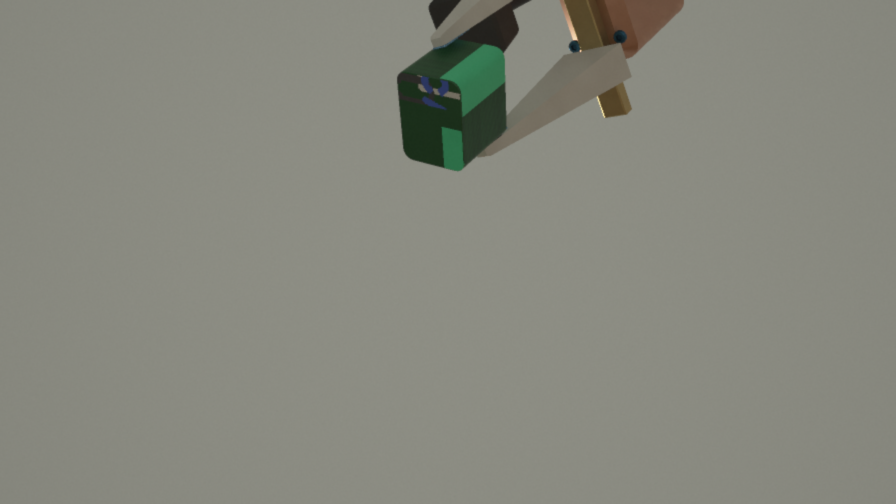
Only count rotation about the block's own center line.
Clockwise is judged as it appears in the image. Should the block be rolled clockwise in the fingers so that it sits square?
No

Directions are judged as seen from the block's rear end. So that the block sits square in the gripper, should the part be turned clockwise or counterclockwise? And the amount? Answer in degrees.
Clockwise, 22°

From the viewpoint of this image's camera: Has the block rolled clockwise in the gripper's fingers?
Yes

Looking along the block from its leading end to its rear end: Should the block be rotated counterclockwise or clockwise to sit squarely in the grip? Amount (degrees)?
Counterclockwise, 22°
